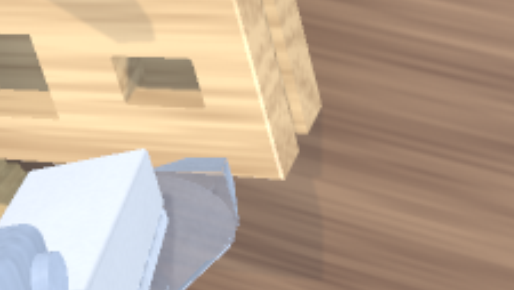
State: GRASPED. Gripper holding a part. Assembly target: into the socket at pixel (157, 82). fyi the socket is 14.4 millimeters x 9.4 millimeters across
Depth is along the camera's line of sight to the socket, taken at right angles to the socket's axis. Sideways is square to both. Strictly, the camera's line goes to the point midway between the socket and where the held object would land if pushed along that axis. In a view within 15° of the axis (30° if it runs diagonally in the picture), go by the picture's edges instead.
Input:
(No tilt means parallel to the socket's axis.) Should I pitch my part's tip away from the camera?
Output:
No.
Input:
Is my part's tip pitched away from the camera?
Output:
Yes.
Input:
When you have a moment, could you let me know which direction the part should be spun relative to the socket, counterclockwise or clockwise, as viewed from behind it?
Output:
Clockwise
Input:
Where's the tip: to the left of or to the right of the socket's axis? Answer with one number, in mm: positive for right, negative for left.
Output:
+13.8
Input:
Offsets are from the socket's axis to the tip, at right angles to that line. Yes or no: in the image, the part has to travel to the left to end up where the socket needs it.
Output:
Yes
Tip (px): [209, 170]
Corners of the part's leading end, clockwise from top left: [185, 157], [226, 157], [234, 183], [193, 183]
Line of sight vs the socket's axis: 46.6°
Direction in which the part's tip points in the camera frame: [0.35, -0.33, 0.87]
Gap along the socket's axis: 10.8 mm
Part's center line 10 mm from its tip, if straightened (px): [180, 219]
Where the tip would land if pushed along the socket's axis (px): [237, 123]
